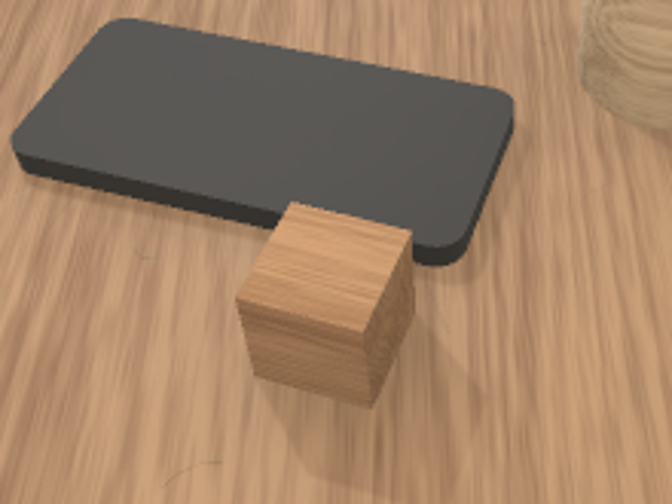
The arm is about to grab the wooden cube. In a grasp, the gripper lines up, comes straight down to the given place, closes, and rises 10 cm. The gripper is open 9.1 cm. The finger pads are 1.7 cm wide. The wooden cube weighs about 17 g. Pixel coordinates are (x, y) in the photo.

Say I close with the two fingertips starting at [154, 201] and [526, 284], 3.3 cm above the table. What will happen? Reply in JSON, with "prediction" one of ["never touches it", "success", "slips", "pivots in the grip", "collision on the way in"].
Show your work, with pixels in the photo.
Way in: clear.
Between the pads: nothing. They close 0.2 cm short of it.
Answer: {"prediction": "never touches it"}
